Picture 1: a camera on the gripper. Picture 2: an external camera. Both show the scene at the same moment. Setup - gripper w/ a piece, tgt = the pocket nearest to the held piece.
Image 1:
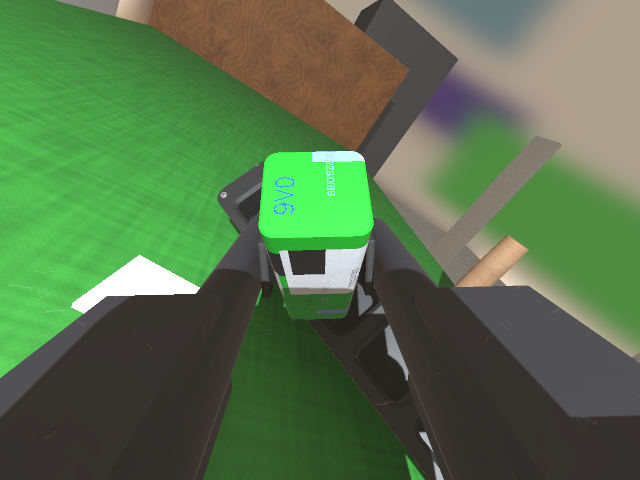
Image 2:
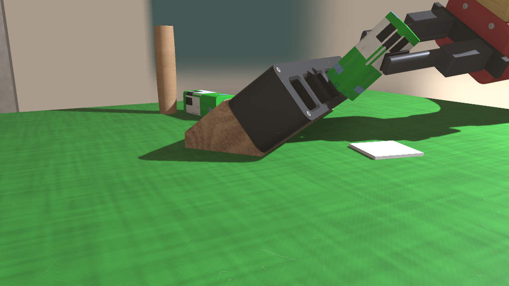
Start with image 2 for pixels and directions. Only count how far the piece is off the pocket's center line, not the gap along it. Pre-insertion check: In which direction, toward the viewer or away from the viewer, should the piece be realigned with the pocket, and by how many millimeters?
Away from the viewer, 7 mm
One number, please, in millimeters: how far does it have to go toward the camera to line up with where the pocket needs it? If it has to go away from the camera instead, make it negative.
-7 mm
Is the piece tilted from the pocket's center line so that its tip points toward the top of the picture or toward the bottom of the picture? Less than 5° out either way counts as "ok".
down
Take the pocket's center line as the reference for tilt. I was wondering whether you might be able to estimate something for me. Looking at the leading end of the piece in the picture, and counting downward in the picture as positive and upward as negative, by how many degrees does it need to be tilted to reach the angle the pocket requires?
-8°
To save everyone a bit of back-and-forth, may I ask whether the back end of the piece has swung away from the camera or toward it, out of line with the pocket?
Away
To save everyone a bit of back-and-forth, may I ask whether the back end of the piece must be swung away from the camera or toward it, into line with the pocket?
Toward
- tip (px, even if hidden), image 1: (317, 290)
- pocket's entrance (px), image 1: (343, 294)
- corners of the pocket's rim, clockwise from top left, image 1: (304, 291), (346, 257), (383, 297), (340, 335)
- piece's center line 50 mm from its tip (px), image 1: (316, 236)
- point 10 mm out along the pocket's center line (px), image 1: (341, 288)
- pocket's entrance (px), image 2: (327, 84)
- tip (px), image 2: (339, 87)
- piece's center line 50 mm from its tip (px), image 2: (383, 46)
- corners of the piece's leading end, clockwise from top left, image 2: (325, 72), (340, 84), (353, 101), (337, 90)
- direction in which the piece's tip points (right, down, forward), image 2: [-0.66, 0.64, 0.39]
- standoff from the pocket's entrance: 9 mm
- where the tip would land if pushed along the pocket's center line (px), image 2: (331, 93)
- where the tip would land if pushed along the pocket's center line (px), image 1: (320, 295)
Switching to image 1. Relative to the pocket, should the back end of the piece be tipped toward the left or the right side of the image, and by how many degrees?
Toward the left side, 8 degrees
